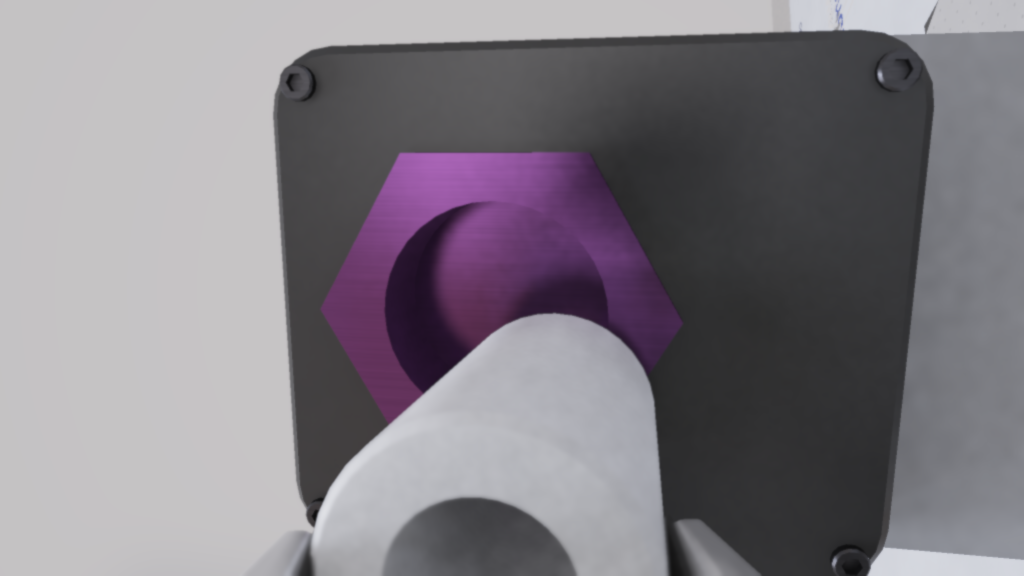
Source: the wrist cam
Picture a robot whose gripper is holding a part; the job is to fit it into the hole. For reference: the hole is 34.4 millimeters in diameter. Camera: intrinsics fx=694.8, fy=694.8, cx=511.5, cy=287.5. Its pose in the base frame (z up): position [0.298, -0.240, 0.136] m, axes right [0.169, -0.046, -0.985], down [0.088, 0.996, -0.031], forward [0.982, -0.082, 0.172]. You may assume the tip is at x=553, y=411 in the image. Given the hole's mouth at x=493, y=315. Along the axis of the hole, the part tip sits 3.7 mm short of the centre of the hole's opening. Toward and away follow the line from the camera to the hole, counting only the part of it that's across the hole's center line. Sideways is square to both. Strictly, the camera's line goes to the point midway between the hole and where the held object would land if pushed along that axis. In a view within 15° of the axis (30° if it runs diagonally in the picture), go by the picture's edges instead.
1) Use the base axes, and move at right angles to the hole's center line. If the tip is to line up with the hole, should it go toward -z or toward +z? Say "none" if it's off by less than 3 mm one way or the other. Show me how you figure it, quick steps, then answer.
Move to the right ≈ -14.7 mm, along [0.13, 0.45, -0.89]
Move away from the viewer ≈ -7.1 mm, along [0.24, 0.85, 0.47]
z: -14.7 × -0.89 + -7.1 × 0.47 = 9.7 mm
So: +z
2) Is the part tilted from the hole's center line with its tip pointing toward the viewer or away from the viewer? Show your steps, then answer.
Tip at x=553, y=411
30 mm back along its center line: x=519, y=495
If it were straight, that would be at x=520, y=513
The difference has a component of 14.7 px toward the viewer
At about 8.67 px/mm, that's 14.7 / 8.67 = 1.7 mm
Its rear end leans asin(1.7 / 30) = 3° that way, so its tip points away from the viewer
So: Away
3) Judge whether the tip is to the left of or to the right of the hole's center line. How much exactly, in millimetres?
Right, 14.7 mm
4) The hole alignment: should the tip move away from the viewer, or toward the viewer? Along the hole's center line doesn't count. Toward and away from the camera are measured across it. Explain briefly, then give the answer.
Tip at x=553, y=411, hole at x=493, y=315
Gap along the axis ≈ 3.7 mm
Pushed straight in, it lands at x=556, y=402
Its miss has a component of 44.9 px away from the viewer
Scale that way ≈ 6.29 px/mm
Offset = 44.9 / 6.29 = 7.1 mm
So: Toward
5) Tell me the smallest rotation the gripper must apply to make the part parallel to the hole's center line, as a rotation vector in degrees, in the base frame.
[0, 0, -4]
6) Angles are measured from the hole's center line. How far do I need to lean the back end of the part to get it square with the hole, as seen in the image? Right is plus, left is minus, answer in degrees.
2°
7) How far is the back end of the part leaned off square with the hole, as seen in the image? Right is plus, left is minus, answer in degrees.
-2°
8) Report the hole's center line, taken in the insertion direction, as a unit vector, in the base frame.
[0.96, -0.27, 0.00]
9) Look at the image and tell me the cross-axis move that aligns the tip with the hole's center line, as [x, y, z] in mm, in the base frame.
[-3.5, -12.7, 9.7]
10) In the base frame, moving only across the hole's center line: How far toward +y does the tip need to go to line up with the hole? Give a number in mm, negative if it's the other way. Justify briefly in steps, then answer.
Move to the right ≈ -14.7 mm, along [0.13, 0.45, -0.89]
Move away from the viewer ≈ -7.1 mm, along [0.24, 0.85, 0.47]
y: -14.7 × 0.45 + -7.1 × 0.85 = -12.6 mm
So: -12.6
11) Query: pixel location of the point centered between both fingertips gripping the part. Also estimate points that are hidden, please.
x=495, y=558
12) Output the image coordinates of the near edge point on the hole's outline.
x=546, y=215
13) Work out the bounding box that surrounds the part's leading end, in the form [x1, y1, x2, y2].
[458, 314, 653, 506]
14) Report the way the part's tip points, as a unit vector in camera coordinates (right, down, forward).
[0.18, -0.12, 0.98]
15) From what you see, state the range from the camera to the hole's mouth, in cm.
10.5 cm
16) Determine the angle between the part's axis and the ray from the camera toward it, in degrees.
18°
